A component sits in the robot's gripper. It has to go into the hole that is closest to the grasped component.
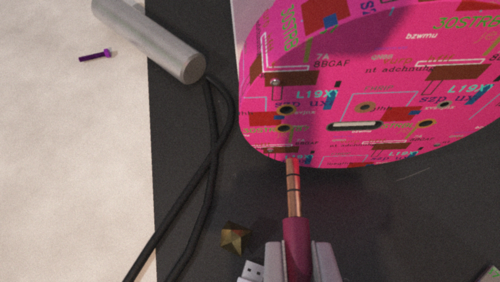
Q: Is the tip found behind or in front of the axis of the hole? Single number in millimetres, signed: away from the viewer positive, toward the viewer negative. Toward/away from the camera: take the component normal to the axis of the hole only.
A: -4

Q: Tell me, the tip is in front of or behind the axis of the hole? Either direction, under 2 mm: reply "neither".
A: In front

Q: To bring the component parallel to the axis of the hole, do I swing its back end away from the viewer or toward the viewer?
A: Away
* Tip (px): (291,158)
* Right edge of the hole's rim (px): (290,127)
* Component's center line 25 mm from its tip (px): (294,209)
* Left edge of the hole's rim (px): (277,129)
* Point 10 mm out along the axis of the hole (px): (285,145)
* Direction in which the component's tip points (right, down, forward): [0.02, -0.87, 0.49]
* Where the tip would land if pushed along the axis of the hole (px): (288,123)
